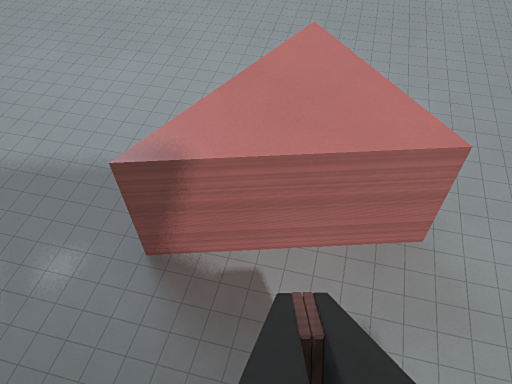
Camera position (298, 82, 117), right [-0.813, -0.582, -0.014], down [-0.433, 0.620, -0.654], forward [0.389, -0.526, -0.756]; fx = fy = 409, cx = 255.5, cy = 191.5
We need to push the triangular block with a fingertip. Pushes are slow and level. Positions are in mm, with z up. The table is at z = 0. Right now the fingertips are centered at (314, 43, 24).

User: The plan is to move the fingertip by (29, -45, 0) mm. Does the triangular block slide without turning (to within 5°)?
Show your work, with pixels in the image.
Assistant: The push goes from (301, 315) to (296, 158).
In the image, it goes mostly up.
The center of mass is at (296, 153). Projected to the push's height, it's at (297, 149).
The push's line passes through the center of mass.
Pushing up, through the center of mass, slides it with almost no turn.
Answer: Yes.
